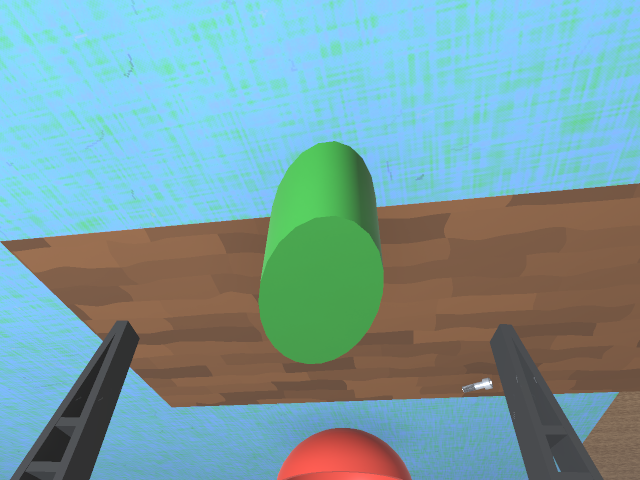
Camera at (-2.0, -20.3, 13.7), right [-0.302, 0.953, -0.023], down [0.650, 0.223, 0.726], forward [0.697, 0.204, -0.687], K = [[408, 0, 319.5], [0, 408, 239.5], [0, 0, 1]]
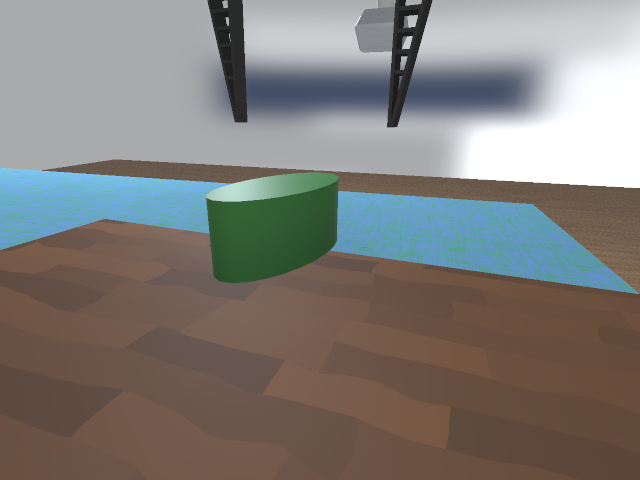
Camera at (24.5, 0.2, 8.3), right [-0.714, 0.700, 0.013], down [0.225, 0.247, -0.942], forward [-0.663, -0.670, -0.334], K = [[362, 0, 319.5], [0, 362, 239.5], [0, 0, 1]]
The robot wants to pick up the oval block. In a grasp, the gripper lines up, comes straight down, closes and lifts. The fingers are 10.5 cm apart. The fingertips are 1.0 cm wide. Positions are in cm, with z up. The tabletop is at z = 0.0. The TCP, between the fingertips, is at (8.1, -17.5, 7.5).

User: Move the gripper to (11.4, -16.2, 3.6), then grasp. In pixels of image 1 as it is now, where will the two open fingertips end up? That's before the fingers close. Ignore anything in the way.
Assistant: (197, 293) and (447, 295)

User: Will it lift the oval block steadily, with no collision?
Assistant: Yes
